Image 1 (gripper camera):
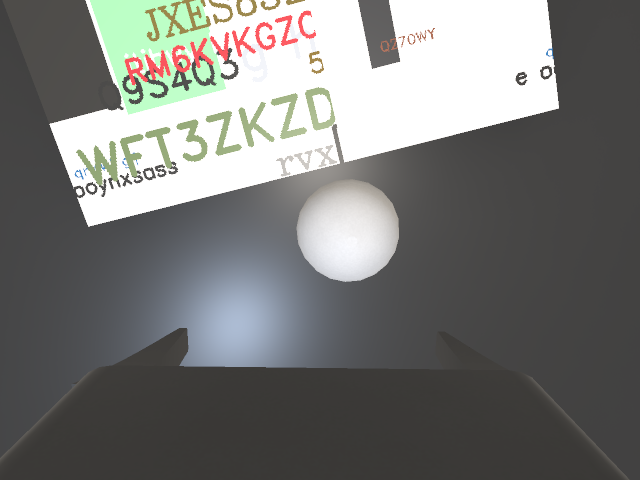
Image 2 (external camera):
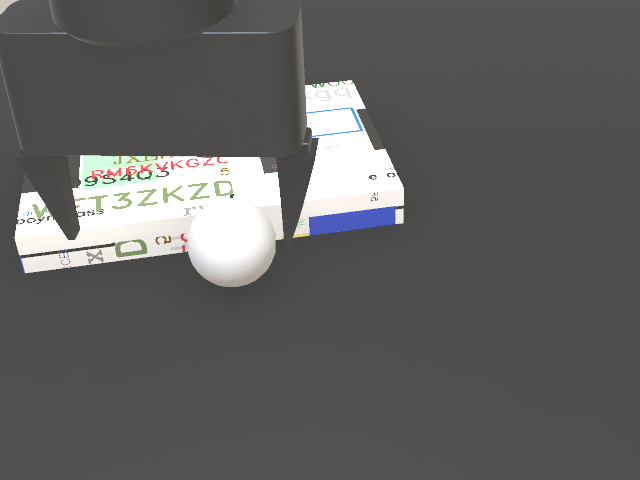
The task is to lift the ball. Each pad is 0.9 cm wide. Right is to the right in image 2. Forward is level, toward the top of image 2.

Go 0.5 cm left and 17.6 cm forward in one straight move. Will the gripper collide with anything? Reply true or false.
false
